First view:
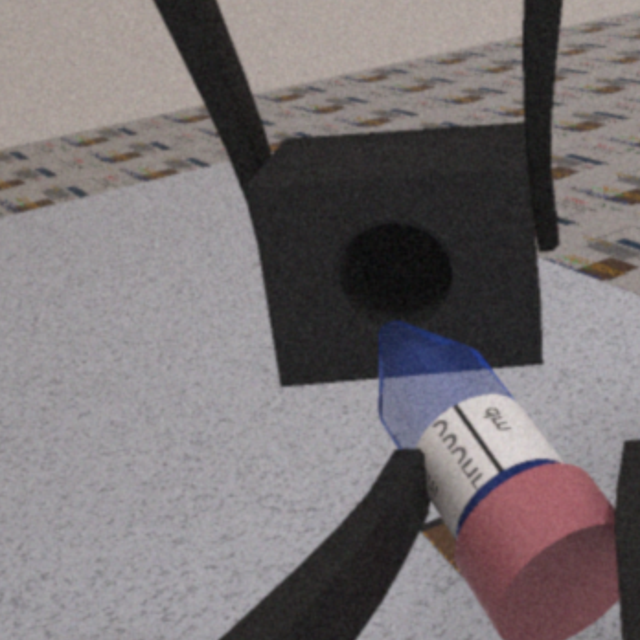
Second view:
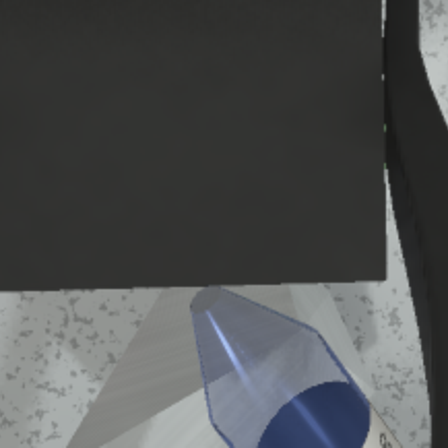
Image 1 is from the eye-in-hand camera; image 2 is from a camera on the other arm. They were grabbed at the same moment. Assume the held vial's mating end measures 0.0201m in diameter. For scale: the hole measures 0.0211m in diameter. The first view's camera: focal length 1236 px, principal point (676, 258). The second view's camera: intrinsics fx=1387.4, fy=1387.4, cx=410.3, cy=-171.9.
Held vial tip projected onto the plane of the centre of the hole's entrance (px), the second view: (202, 211)
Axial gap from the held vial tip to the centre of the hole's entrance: 13 mm
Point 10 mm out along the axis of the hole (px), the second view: (199, 296)
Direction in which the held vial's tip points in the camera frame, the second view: [-0.45, -0.80, -0.41]
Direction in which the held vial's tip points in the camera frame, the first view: [-0.55, -0.53, 0.65]
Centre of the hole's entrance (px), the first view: (395, 278)
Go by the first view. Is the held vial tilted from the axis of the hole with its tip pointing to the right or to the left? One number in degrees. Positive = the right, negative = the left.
-32
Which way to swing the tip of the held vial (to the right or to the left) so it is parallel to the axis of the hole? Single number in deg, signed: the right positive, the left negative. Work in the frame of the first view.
32
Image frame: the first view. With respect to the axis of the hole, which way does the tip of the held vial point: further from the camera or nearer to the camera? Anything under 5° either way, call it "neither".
Nearer
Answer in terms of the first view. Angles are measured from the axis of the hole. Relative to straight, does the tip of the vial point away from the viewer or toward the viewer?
toward
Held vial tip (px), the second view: (205, 298)
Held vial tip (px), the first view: (392, 331)
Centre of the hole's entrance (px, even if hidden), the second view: (197, 227)
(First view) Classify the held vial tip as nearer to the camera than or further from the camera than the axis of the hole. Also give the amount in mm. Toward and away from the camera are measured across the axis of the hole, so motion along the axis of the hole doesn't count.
5 mm further
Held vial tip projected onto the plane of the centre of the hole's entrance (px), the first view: (399, 306)
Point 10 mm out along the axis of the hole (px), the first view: (389, 297)
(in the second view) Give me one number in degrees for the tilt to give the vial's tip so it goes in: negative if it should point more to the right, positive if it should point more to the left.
-29°
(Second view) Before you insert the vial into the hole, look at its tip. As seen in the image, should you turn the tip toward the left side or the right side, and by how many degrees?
The right side, 29 degrees
